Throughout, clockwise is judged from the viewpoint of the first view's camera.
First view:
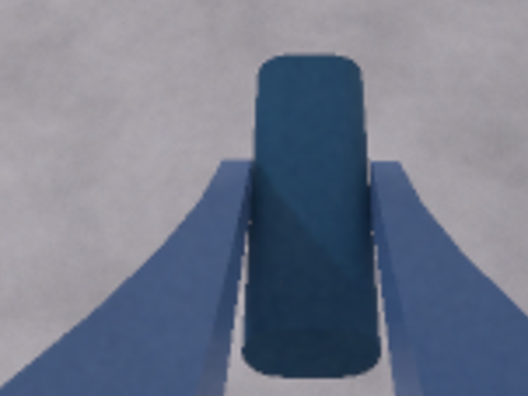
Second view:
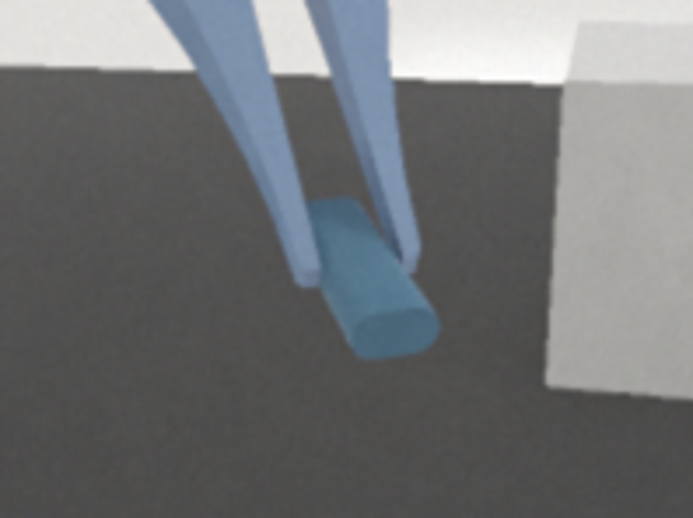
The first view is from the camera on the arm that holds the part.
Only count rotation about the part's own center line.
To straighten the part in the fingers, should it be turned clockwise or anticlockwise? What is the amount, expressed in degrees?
0°
